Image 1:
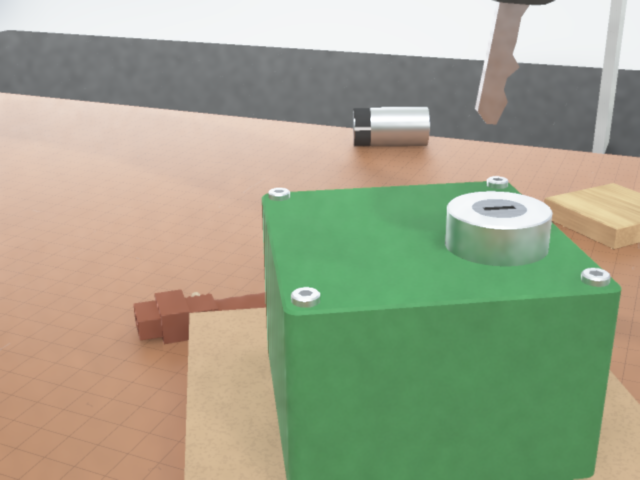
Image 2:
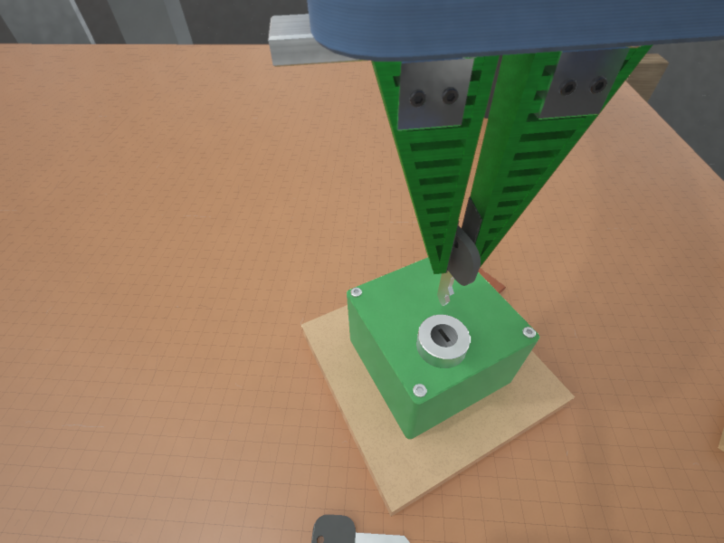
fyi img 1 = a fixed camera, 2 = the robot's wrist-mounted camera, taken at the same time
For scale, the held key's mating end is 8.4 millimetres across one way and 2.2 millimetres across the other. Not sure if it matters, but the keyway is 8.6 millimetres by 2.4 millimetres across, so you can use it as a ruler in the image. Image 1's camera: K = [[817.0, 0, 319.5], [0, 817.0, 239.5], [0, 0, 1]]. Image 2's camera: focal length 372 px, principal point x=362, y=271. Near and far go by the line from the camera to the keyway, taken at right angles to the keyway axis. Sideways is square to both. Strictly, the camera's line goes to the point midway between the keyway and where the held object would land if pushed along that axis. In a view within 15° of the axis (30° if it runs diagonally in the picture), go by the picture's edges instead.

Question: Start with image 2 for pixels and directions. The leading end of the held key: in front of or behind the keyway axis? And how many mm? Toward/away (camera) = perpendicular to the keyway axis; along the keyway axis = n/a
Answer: behind, 2.0 mm
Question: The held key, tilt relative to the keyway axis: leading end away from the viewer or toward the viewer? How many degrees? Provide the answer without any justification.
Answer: away, 8 degrees
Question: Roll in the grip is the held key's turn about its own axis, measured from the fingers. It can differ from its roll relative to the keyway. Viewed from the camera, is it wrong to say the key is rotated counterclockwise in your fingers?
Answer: No
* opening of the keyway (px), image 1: x=499, y=208
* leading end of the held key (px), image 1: x=490, y=122
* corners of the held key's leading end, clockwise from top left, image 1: x=484, y=120, x=493, y=121, x=496, y=124, x=486, y=123
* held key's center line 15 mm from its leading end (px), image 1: x=502, y=63
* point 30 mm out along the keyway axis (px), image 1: x=508, y=95
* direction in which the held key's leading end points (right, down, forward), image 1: [-0.10, 0.88, 0.46]
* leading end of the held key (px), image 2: x=442, y=303
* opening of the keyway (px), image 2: x=444, y=335
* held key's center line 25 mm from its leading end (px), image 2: x=450, y=275
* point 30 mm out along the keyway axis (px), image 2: x=453, y=301
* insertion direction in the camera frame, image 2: [0.02, 0.66, 0.75]
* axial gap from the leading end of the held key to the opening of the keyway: 23.8 mm
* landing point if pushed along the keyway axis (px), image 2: x=436, y=329
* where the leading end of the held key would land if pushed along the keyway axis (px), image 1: x=483, y=211
